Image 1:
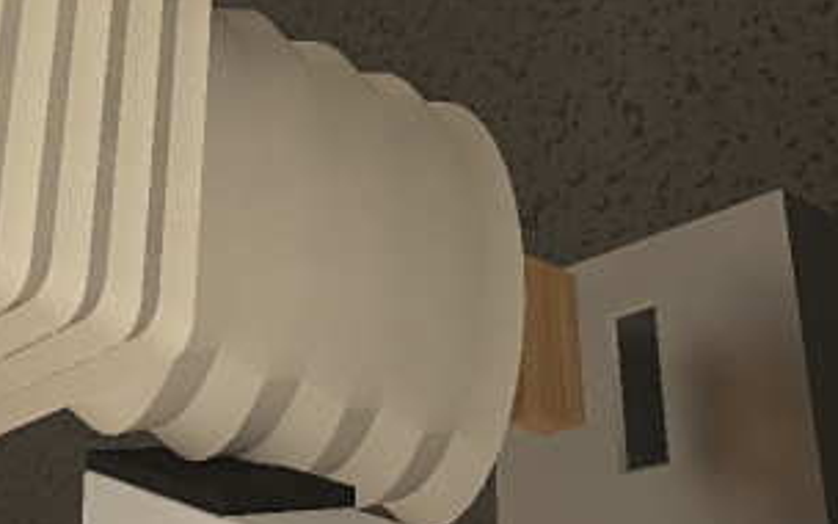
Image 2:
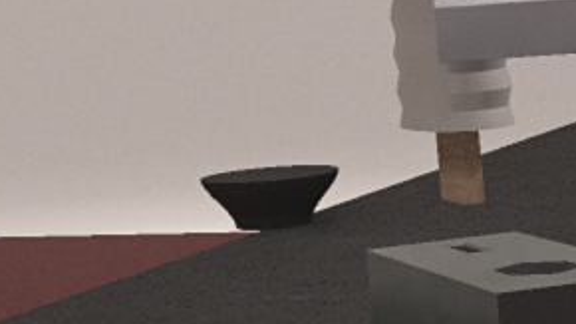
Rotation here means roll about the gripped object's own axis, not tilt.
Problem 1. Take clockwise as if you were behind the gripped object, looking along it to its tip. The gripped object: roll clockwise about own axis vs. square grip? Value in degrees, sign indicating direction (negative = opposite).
-22

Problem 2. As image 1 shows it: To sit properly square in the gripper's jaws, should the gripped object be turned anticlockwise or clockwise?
Clockwise
